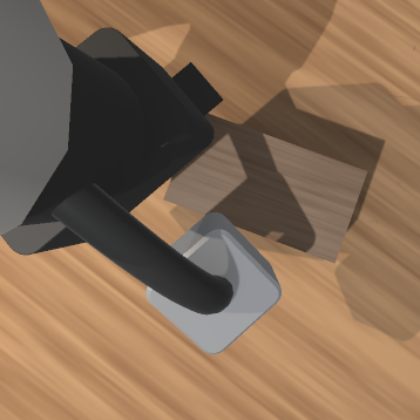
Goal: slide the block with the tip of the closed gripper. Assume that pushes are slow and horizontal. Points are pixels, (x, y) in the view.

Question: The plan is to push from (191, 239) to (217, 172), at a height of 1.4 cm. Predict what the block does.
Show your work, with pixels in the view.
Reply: In the view, it goes mostly up.
The center of mass is at (270, 186).
The push's line passes left of the center of mass.
Pushing up, left of the center of mass, turns it clockwise.
Answer: It slides, and turns clockwise by about 35° (seen from above).
